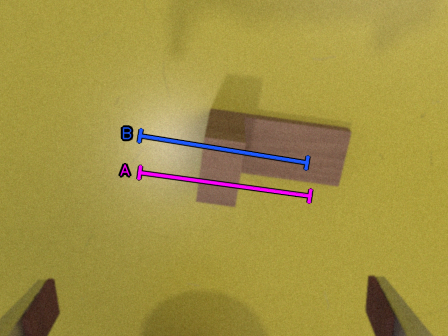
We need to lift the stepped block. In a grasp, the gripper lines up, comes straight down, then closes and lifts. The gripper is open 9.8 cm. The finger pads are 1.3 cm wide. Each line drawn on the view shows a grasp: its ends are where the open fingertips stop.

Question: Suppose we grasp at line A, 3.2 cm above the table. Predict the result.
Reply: It's held firmly, and lifts cleanly.
